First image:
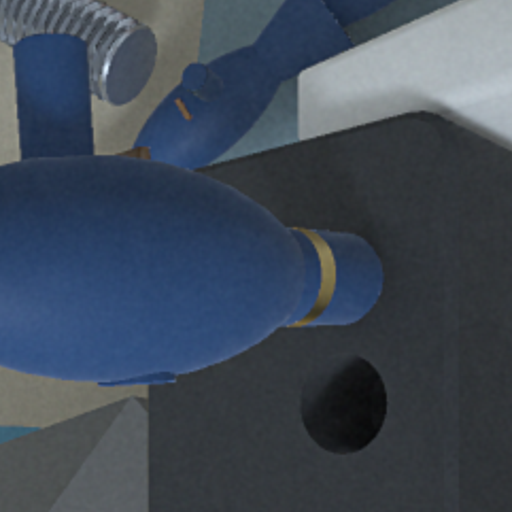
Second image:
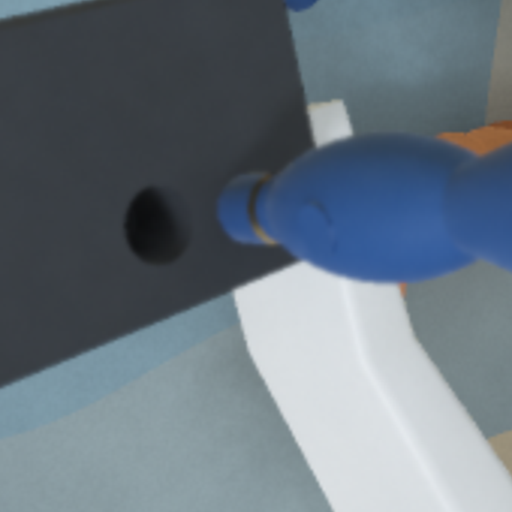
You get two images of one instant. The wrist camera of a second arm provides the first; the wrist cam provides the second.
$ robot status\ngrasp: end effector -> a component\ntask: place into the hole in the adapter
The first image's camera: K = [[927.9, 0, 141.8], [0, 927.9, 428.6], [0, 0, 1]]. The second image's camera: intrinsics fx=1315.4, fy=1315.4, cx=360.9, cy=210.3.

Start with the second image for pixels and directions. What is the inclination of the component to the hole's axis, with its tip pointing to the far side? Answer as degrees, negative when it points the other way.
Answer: +6
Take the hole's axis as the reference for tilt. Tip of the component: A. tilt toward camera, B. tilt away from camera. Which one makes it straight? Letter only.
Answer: A
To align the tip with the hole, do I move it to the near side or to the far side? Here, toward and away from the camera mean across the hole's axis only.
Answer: near side
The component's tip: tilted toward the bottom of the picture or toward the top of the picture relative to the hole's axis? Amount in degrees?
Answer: down, 1 deg
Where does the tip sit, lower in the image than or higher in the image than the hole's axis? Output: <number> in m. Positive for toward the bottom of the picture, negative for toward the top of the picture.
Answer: -0.0018
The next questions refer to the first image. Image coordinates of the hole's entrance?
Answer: [342, 403]
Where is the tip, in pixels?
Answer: [352, 279]
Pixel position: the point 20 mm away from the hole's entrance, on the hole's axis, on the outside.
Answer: [137, 396]
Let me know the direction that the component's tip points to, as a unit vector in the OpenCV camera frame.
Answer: [0.74, -0.09, 0.67]
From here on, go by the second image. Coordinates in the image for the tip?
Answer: [241, 208]
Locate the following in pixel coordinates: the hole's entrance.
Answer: [159, 225]
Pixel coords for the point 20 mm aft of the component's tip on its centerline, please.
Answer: [374, 207]
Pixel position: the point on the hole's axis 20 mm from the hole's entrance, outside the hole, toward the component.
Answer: [307, 233]
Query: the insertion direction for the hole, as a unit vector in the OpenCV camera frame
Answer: [-0.66, -0.02, 0.75]
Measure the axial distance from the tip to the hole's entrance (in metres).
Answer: 0.0004 m
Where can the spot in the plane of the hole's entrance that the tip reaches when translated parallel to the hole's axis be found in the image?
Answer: [238, 208]
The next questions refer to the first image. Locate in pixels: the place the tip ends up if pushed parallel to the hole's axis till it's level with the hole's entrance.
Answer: [355, 280]
